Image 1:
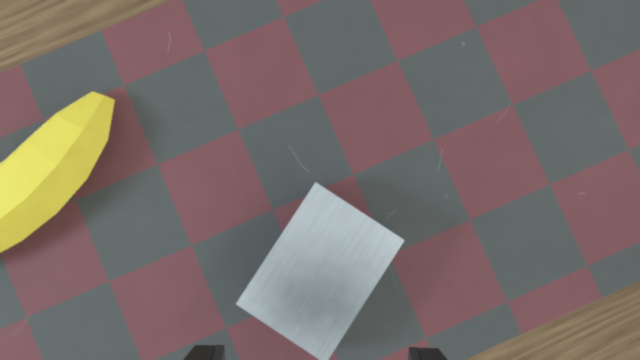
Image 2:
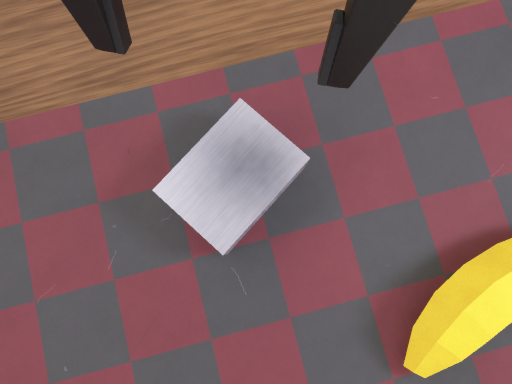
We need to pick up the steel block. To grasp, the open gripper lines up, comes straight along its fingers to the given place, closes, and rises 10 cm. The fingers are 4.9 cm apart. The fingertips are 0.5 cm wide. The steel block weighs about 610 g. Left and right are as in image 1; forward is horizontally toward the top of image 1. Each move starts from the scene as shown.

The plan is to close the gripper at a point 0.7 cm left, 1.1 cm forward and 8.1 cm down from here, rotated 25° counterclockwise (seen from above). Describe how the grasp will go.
The fingers miss it, and close on air.

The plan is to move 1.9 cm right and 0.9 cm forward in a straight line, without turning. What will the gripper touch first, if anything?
Nothing

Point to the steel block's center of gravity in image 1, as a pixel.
(320, 268)
